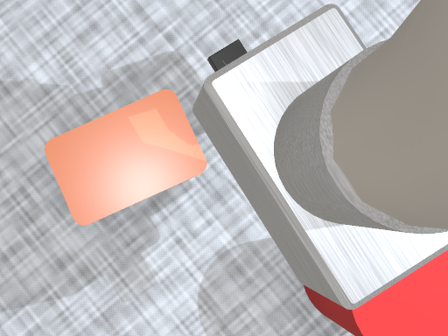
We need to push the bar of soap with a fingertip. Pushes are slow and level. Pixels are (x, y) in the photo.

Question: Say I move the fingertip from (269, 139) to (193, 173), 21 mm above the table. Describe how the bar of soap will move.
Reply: It slides, and turns clockwise by about 5° (seen from above).

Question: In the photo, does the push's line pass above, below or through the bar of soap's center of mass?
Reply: Below it

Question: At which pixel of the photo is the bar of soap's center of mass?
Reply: (126, 158)

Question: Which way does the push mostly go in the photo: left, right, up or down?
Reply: left
